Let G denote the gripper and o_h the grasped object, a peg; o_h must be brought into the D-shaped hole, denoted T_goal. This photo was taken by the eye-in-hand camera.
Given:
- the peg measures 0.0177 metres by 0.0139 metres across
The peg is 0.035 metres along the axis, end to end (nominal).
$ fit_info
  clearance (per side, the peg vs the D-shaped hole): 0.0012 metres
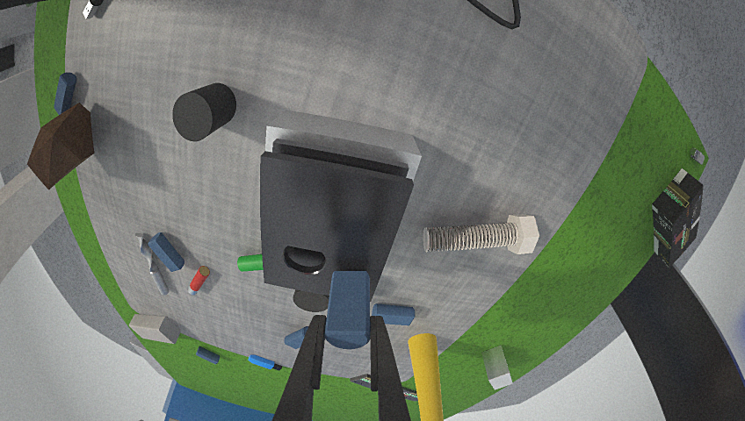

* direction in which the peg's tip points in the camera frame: [-0.01, -0.53, 0.85]
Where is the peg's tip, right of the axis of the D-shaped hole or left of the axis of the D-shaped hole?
right
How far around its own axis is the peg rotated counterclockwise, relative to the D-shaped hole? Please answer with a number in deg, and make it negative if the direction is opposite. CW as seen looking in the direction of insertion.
12.8
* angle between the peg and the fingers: 0.0 degrees
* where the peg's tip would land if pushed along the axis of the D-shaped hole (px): (351, 271)
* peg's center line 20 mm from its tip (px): (348, 310)
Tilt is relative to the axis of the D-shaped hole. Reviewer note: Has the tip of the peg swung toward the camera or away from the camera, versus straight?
The tip has swung 2.4° away from the camera.
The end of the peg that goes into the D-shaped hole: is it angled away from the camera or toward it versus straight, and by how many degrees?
Away from the camera, 2.4°
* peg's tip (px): (350, 276)
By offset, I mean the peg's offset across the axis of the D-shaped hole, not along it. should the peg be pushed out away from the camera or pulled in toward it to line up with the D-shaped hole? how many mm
pulled in toward the camera, 3 mm
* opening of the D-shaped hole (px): (304, 259)
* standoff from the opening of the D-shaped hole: 4 mm
